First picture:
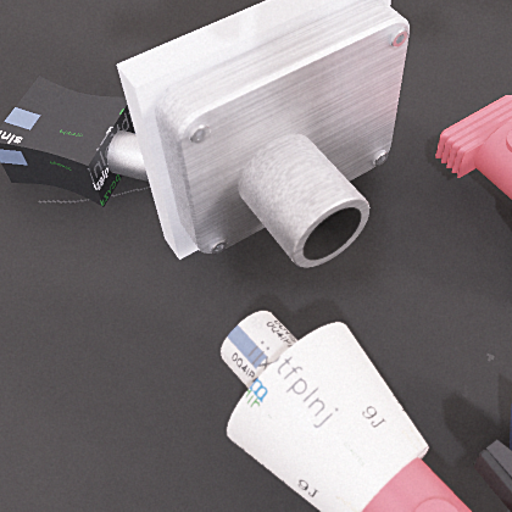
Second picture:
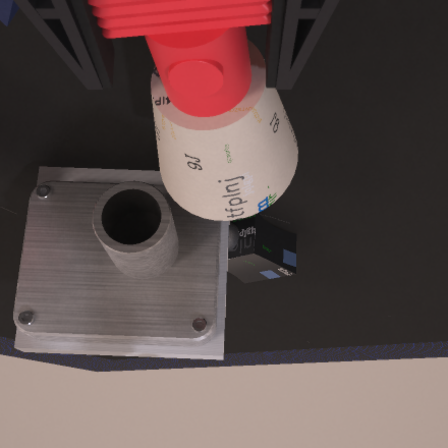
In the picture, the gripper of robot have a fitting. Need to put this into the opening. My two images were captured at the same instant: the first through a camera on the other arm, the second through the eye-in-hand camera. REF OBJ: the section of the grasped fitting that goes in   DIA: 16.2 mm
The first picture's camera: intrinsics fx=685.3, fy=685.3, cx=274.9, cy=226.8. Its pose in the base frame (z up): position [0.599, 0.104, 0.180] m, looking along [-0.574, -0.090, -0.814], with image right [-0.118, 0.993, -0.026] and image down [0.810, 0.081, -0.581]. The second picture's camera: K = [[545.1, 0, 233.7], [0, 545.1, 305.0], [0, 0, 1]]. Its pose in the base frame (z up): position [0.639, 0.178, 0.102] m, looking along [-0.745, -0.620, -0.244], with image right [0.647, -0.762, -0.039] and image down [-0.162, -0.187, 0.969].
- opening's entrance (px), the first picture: x=332, y=234
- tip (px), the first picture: x=245, y=334
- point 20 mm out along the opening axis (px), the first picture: x=381, y=290
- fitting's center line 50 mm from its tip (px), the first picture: x=394, y=495
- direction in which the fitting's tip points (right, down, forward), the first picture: [-0.65, -0.61, 0.45]
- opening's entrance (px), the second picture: x=131, y=216
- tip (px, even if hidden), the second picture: x=235, y=184
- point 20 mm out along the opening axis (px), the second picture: x=118, y=186
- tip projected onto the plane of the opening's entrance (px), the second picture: x=234, y=196
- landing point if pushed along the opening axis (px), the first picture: x=229, y=310

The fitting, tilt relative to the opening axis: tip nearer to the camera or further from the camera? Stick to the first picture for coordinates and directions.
nearer

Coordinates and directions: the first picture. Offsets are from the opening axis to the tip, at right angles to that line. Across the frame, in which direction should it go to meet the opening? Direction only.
right

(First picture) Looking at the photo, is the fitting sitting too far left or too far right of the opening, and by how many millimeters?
Too far left, 32.5 mm

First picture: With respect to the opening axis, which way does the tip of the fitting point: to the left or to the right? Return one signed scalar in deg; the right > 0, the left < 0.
-7

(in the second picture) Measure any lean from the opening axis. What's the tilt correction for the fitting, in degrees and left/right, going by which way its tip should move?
7° left

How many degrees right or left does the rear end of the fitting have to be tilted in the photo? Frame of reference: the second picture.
7° right.
